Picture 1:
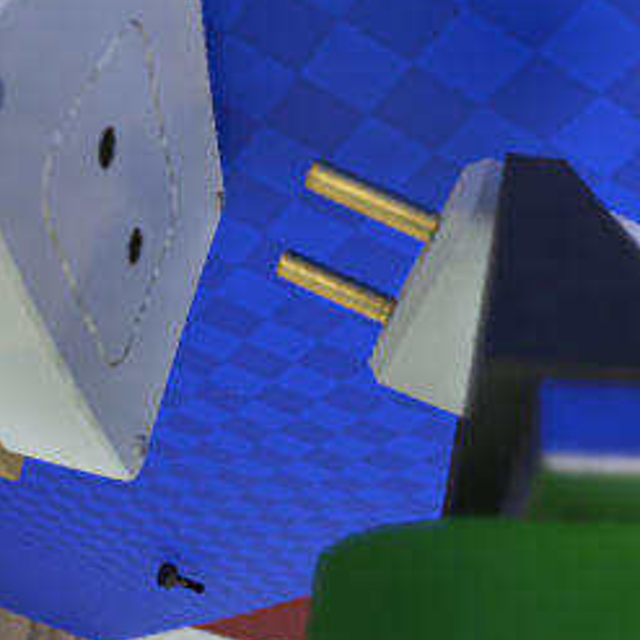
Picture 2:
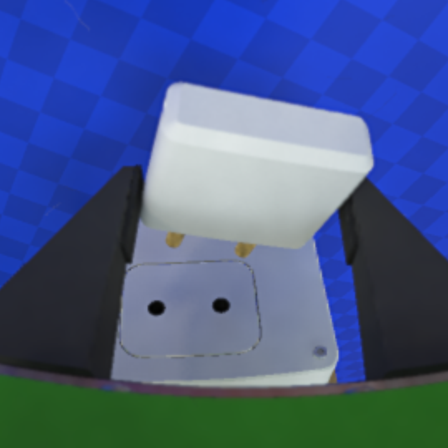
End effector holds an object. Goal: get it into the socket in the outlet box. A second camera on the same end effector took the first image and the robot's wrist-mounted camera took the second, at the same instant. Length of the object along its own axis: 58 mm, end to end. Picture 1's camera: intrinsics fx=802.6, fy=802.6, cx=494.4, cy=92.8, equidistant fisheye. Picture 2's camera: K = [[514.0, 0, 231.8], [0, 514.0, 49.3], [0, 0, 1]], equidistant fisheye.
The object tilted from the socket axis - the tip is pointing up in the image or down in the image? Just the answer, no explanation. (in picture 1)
Up
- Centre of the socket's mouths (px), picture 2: [188, 307]
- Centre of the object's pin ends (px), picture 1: [294, 218]
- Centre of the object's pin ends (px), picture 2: [207, 246]
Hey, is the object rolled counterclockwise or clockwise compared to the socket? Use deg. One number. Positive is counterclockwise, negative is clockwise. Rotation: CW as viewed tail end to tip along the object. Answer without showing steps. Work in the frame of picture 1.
-5
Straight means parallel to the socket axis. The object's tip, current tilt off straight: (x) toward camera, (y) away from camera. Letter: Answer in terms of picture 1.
x
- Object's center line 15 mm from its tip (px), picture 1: [393, 263]
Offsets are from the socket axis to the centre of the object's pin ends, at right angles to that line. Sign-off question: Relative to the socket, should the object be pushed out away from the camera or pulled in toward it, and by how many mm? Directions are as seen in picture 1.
In toward the camera, 9.9 mm
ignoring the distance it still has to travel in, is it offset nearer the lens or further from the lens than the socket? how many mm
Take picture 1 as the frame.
further from the lens, 9.9 mm
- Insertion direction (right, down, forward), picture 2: [0.01, 0.83, 0.56]
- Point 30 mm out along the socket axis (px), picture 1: [344, 233]
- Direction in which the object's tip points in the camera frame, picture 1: [-0.91, -0.42, -0.07]
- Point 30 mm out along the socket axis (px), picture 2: [180, 253]
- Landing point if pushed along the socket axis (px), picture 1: [147, 196]
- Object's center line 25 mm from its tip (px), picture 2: [231, 205]
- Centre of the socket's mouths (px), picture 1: [121, 200]
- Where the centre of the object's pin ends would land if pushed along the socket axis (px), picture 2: [210, 285]
